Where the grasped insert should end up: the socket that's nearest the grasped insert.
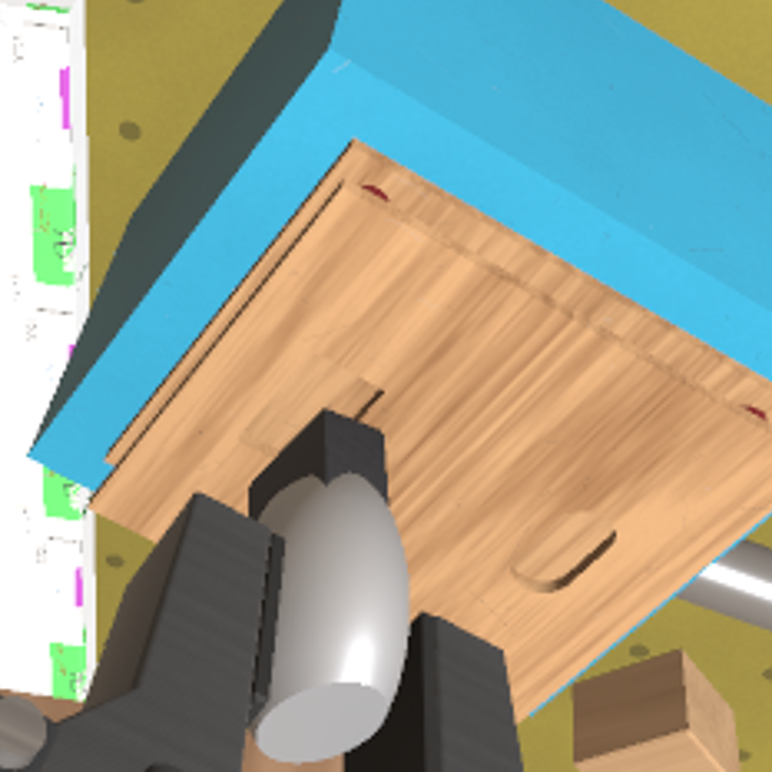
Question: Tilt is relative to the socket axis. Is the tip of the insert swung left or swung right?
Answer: It's swung left.
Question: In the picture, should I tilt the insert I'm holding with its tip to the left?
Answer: No
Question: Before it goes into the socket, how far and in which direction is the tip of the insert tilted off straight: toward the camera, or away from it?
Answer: 4° toward the camera
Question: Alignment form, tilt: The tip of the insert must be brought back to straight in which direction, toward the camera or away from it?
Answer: The tip must be brought back 4° away from the camera.
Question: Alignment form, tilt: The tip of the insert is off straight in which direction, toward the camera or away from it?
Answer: The tip is off straight by 4° toward the camera.
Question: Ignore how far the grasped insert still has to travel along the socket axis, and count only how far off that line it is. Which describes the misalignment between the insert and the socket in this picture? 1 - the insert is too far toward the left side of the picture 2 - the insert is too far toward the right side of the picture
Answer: 2
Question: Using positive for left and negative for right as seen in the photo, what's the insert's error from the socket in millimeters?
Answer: -1.6 mm
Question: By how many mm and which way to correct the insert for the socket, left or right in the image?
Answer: 1.6 mm left
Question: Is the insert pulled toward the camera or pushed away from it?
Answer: pushed
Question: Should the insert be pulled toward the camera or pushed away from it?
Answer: pulled
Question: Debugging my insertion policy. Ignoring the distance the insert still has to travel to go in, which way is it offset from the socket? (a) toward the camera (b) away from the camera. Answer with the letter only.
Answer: b
